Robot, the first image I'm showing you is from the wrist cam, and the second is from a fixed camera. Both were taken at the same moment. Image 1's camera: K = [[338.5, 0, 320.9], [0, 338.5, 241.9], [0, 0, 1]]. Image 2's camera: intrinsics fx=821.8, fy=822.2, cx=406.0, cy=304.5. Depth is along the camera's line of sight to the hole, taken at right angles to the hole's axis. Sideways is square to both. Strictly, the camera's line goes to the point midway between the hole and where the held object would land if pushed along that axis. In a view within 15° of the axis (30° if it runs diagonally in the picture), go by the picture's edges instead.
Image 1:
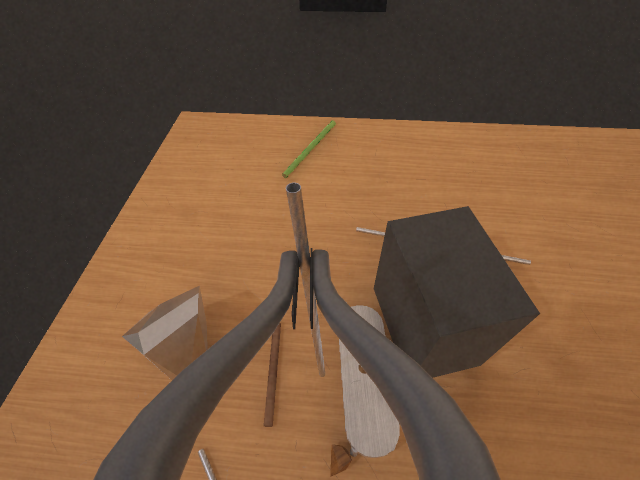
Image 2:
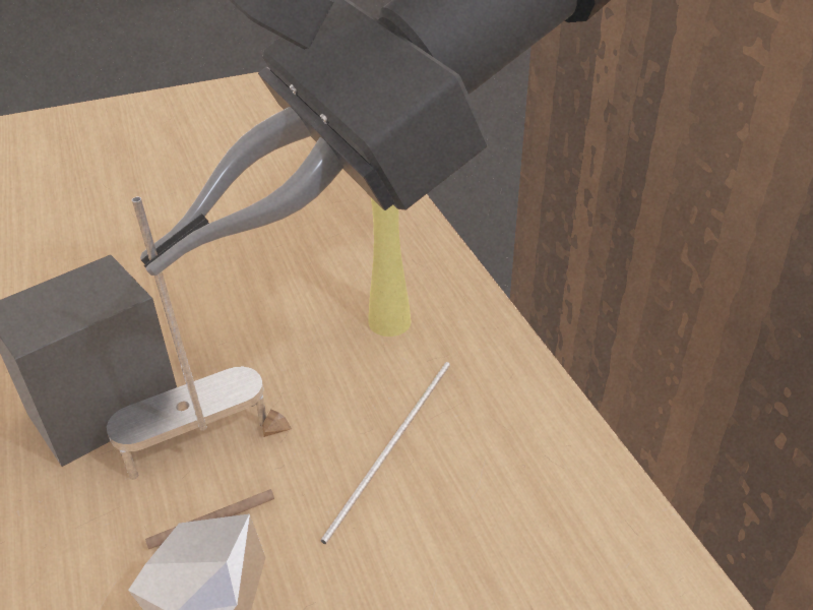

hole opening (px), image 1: [364, 367]
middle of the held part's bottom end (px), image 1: [322, 373]
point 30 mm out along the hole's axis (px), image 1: [368, 350]
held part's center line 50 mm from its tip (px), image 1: [317, 341]
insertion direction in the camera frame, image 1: [0.02, 0.60, 0.80]
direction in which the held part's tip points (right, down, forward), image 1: [0.05, 0.62, 0.78]
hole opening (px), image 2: [182, 406]
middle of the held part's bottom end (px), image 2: [203, 427]
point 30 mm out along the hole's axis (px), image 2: [172, 368]
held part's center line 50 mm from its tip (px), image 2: [184, 364]
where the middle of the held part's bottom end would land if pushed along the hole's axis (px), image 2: [204, 433]
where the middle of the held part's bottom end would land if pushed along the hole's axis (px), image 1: [322, 376]
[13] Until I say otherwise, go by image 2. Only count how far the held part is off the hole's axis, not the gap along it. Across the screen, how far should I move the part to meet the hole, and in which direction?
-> 7.7 mm to the left
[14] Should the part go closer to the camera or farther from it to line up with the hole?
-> Farther
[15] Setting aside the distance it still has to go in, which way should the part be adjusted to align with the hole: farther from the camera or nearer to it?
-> Farther
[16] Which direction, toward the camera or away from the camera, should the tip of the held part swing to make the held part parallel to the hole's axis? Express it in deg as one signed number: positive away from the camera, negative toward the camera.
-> -2
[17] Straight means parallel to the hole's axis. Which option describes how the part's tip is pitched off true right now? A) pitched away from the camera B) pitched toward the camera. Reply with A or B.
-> A
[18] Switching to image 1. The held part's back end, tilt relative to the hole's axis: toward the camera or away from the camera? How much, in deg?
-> away, 1°
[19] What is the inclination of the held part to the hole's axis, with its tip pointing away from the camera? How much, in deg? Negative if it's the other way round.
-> -1
